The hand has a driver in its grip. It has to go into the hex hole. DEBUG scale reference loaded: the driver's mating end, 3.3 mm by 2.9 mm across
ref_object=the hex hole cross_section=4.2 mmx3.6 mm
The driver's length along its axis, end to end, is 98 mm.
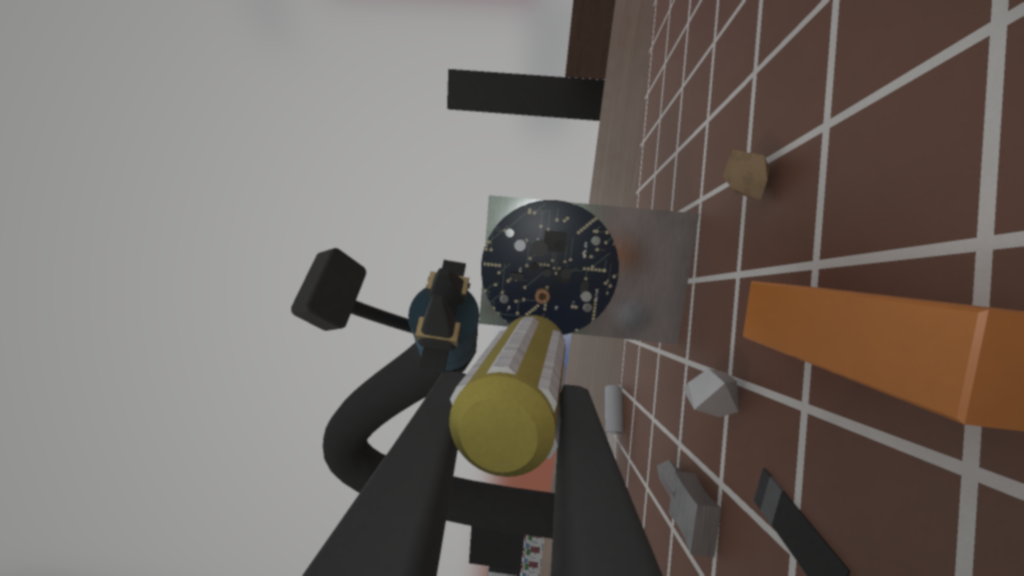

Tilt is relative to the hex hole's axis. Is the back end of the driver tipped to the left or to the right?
left

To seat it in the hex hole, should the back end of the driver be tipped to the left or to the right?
right

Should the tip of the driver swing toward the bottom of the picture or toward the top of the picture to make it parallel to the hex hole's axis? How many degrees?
1 degree up

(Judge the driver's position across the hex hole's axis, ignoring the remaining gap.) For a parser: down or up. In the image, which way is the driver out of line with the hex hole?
down

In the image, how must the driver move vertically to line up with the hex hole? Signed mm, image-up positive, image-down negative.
+3.8 mm

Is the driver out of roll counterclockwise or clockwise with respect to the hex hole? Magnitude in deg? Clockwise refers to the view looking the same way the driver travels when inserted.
Unclear from this view: somewhere between 18 degrees clockwise and 18 degrees counterclockwise. A closer look or another angle would help.
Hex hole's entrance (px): (542,296)
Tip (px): (545,316)
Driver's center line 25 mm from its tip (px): (539,331)
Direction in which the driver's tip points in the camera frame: [0.17, -0.15, 0.97]
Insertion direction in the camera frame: [0.07, -0.17, 0.98]

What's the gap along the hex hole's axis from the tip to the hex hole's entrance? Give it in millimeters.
Can't tell exactly when looking along the axis: about 13 to 33 mm. A side view would help.
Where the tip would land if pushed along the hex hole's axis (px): (544,304)
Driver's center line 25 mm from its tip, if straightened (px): (546,332)
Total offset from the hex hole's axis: 3.9 mm
